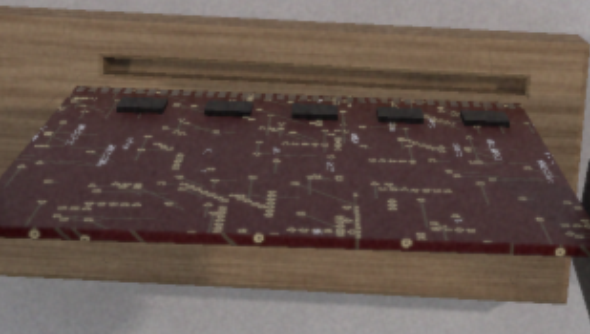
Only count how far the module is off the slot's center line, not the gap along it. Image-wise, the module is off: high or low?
Low
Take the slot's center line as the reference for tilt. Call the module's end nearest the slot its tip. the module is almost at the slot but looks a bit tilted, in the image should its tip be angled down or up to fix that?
its tip should be angled down.
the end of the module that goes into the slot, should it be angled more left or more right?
right
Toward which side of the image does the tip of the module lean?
Left
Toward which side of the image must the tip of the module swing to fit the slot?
Right
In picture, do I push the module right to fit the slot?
Yes
